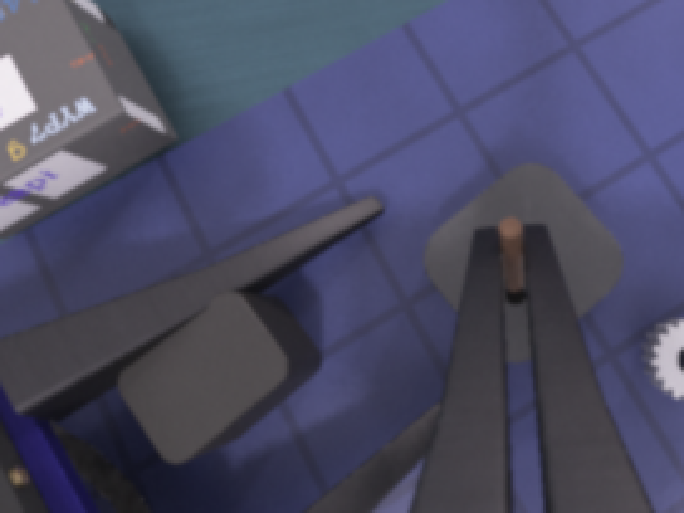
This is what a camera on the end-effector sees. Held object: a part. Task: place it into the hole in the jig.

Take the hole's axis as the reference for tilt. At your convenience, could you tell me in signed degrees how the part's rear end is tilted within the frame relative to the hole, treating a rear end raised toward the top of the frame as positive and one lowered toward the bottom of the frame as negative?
+14°

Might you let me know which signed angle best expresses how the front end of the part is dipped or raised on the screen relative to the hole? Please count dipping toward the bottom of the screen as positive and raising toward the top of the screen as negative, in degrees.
+14°

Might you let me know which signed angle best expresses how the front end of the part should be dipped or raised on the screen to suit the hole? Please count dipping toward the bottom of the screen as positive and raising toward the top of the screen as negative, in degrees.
-14°

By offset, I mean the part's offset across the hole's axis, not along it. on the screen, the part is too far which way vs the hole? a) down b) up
b

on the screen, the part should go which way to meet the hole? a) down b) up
a
